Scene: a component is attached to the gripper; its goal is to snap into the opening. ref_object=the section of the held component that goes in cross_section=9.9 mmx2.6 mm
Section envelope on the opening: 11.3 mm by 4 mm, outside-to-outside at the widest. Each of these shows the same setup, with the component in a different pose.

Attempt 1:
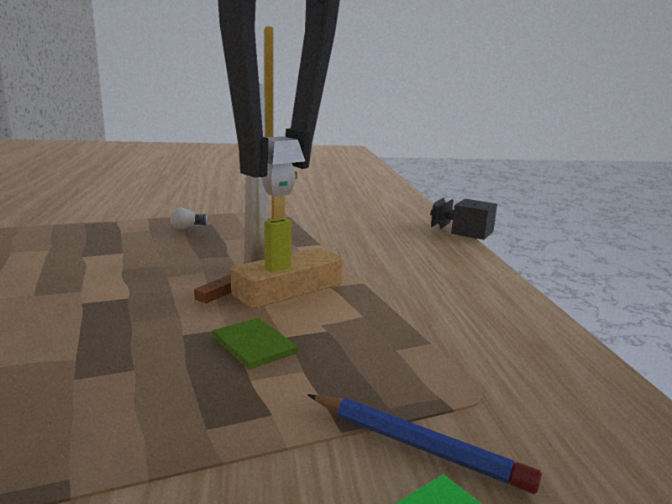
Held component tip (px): [278, 218]
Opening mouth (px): [278, 220]
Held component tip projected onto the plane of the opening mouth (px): [278, 221]
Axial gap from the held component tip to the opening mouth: 1.9 mm

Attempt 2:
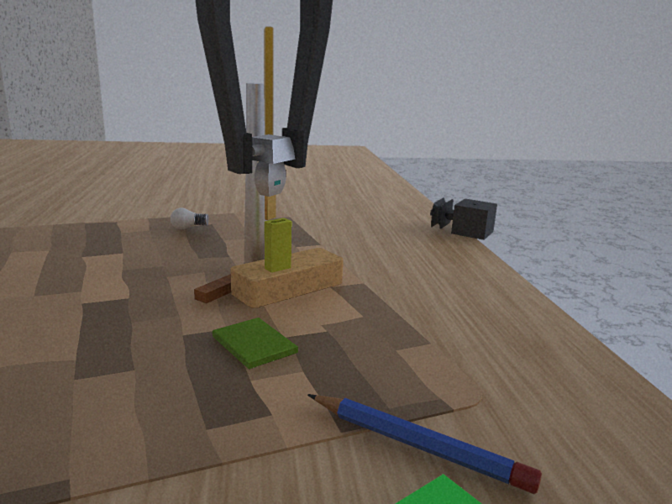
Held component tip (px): [270, 218]
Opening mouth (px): [278, 220]
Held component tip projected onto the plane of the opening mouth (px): [270, 223]
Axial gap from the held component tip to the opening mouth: 3.8 mm

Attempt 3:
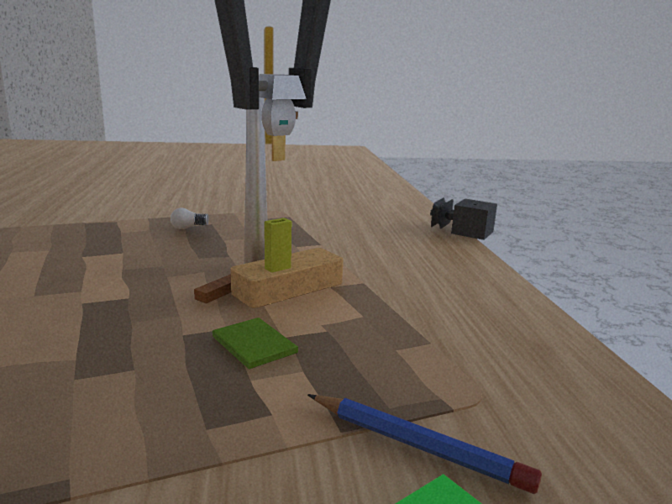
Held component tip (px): [278, 160]
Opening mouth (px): [278, 220]
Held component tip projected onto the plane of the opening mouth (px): [278, 220]
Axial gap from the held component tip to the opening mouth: 42.2 mm

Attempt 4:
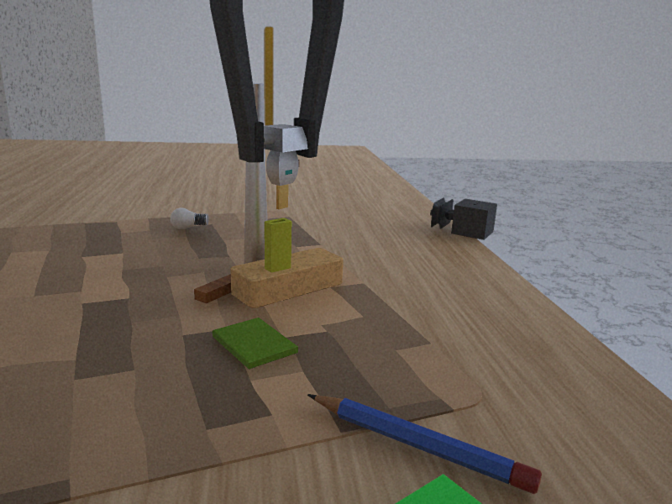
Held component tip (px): [282, 208]
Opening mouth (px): [278, 220]
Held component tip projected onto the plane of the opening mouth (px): [282, 222]
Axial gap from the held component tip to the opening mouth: 10.6 mm

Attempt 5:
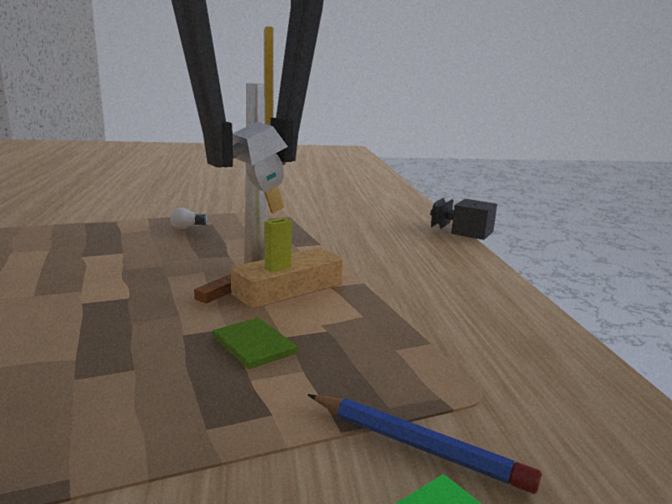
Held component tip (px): [277, 209]
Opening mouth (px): [278, 220]
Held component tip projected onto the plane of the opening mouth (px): [277, 233]
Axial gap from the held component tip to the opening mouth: 15.9 mm

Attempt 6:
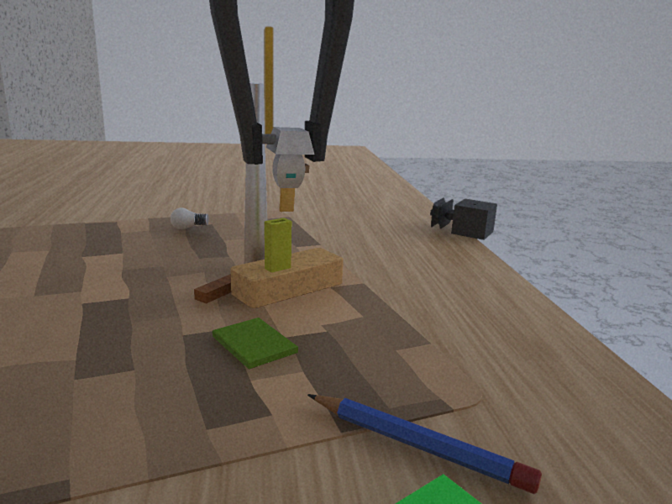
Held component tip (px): [286, 211]
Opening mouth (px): [278, 220]
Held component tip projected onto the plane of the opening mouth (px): [286, 224]
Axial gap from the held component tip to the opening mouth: 9.5 mm
